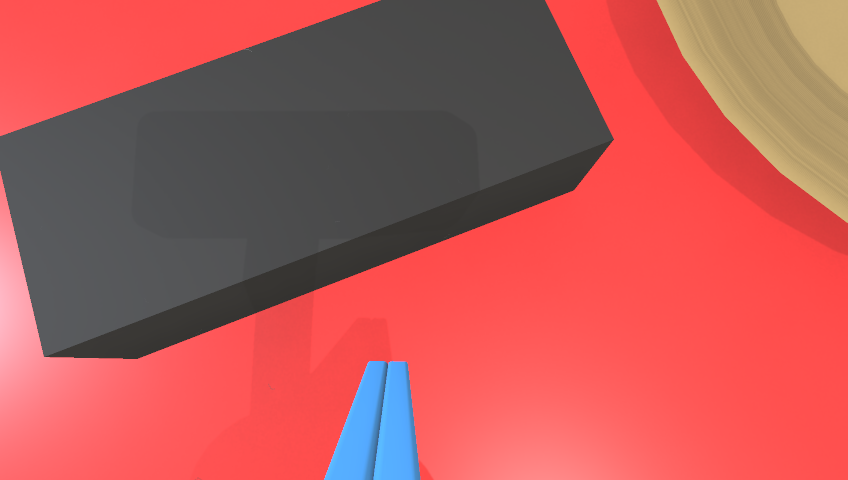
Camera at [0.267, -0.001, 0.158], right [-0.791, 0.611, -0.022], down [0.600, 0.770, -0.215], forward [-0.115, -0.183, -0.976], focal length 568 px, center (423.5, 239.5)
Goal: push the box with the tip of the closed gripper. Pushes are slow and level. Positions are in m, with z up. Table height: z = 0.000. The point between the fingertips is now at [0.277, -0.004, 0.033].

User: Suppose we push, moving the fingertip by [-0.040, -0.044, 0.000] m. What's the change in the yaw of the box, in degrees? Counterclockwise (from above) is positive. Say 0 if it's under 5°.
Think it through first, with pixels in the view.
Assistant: The push goes from [389, 380] to [411, 120].
In the view, it goes mostly up.
The center of mass is at [316, 167]. Projected to the push's height, it's at [304, 147].
The push's line passes right of the center of mass.
Pushing up, right of the center of mass, turns it counterclockwise.
Answer: 22
